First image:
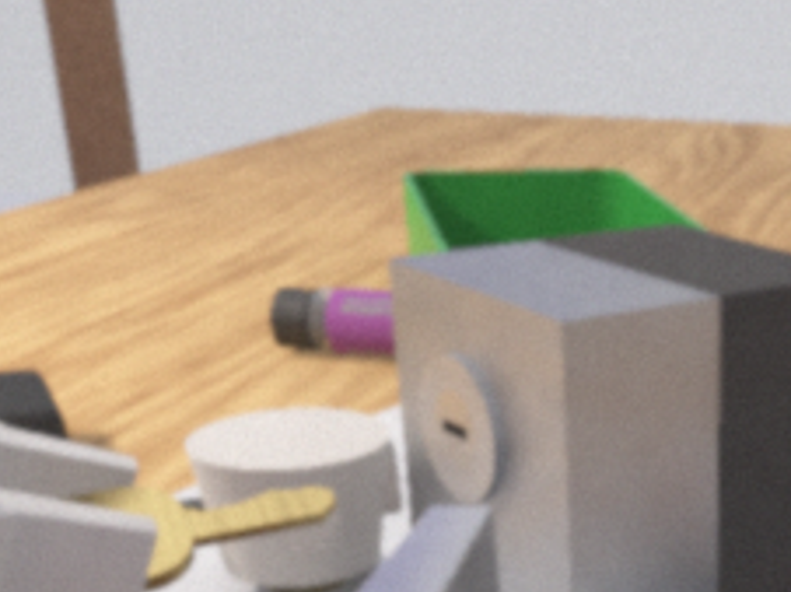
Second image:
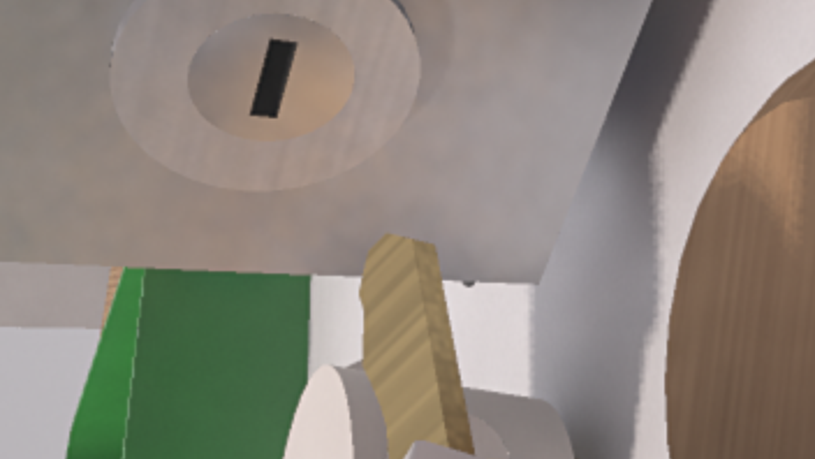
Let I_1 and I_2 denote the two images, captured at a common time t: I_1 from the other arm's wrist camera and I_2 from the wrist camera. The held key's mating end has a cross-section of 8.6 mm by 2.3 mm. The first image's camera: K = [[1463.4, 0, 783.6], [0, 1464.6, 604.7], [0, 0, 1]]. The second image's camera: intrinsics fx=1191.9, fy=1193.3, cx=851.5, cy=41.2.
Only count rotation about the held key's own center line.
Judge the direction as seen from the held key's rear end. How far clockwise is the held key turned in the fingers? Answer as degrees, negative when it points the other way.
18
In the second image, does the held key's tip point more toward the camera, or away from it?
away
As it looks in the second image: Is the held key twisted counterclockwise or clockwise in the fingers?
clockwise
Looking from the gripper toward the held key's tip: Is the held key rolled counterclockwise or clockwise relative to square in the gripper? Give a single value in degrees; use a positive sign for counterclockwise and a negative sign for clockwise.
-18
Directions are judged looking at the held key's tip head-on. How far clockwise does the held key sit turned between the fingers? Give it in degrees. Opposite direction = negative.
-18
